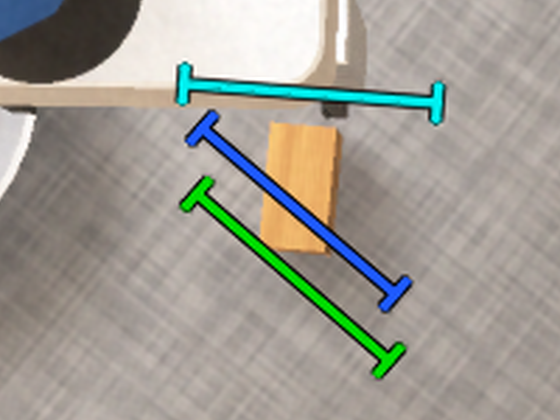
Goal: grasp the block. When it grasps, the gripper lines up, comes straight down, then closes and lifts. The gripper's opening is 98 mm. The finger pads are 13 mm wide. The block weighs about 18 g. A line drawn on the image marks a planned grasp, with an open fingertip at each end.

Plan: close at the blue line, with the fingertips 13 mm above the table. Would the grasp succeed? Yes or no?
Yes
